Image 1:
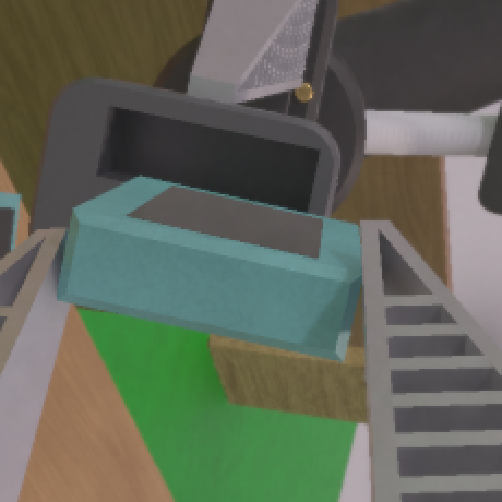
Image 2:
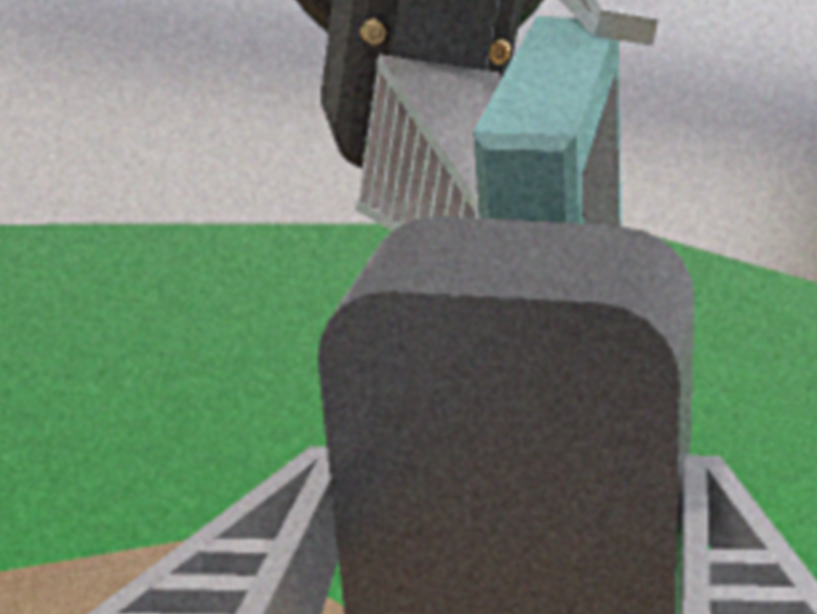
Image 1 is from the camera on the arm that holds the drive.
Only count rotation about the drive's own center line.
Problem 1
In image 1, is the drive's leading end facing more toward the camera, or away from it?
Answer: away

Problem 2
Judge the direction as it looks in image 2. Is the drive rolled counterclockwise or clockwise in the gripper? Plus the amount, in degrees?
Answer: 14° counterclockwise

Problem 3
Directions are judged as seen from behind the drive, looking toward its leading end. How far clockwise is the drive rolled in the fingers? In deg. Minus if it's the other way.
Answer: 14

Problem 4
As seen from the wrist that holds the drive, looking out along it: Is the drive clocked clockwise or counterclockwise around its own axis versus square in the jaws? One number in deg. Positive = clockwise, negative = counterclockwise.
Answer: 14
